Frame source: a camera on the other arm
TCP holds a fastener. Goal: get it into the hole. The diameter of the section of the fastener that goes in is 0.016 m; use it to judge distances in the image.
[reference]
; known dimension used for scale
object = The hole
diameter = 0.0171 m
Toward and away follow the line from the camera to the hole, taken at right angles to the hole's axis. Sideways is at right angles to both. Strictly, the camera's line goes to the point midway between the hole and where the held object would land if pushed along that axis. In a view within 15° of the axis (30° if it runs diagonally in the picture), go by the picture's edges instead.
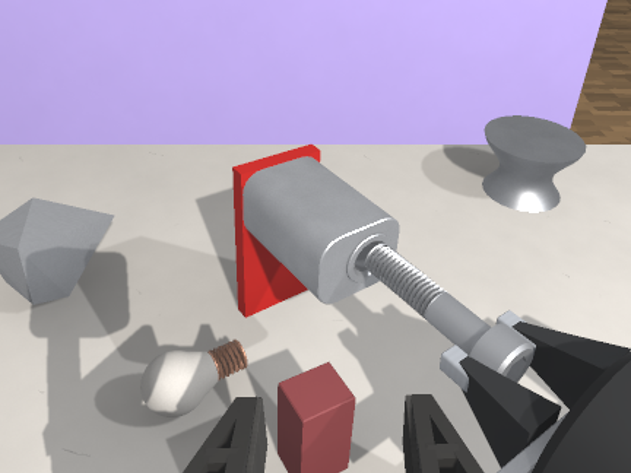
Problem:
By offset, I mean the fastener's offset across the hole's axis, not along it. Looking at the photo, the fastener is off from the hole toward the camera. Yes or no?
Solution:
Yes
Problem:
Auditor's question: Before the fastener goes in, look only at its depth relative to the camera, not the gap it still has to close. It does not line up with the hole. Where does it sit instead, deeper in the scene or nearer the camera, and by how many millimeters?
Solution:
Nearer the camera, 3 mm
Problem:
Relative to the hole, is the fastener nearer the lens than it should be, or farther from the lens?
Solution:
Nearer
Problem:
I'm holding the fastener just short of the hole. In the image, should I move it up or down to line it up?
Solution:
down
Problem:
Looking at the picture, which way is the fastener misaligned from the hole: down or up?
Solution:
Up
